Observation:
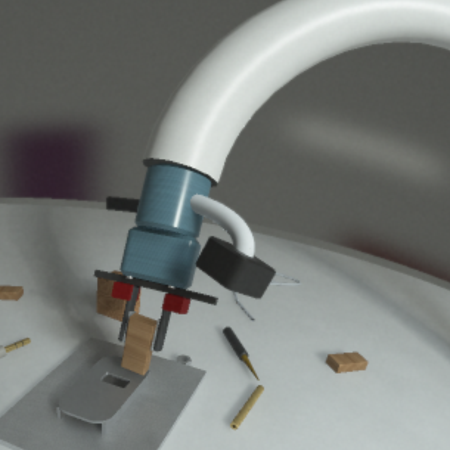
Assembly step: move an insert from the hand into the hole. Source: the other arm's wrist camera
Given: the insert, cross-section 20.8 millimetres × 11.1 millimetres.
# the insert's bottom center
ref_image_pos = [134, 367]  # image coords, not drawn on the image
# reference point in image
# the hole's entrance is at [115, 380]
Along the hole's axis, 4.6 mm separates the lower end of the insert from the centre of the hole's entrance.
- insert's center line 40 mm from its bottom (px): [143, 325]
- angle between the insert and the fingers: 22 degrees
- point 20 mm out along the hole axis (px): [116, 359]
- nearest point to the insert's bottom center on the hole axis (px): [115, 375]
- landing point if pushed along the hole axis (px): [134, 372]
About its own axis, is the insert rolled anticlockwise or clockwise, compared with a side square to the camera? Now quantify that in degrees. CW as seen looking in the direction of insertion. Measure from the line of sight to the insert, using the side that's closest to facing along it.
clockwise, 19 degrees
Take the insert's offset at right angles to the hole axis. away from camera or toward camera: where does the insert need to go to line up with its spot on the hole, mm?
toward camera, 12.3 mm
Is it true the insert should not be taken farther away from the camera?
Yes
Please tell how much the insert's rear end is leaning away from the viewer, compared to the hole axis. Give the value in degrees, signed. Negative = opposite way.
0
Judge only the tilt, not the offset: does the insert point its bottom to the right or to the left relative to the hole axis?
left
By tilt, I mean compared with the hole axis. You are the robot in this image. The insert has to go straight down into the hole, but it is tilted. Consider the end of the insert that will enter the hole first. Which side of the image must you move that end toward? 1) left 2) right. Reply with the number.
2
